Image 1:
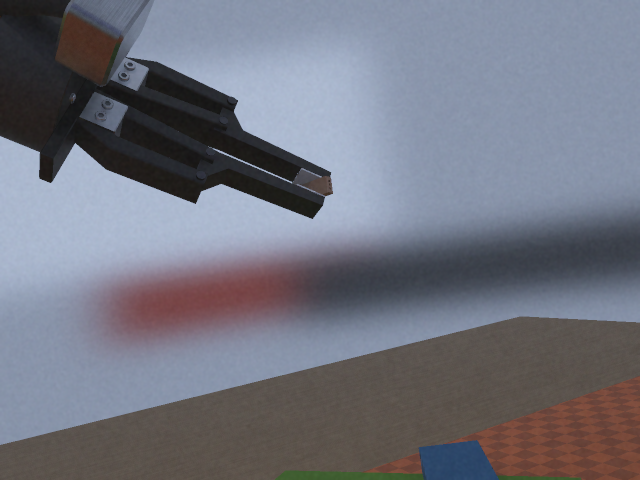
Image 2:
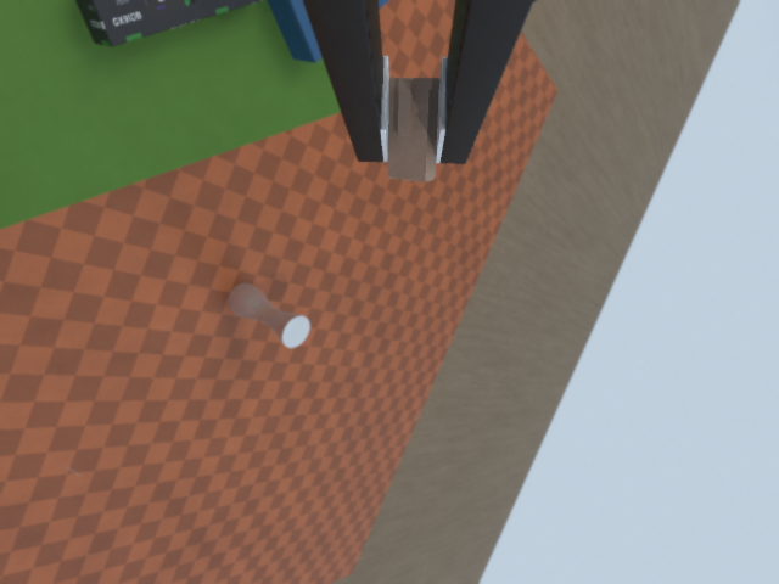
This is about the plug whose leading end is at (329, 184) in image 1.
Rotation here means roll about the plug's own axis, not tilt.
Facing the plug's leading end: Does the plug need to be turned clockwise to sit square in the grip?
yes
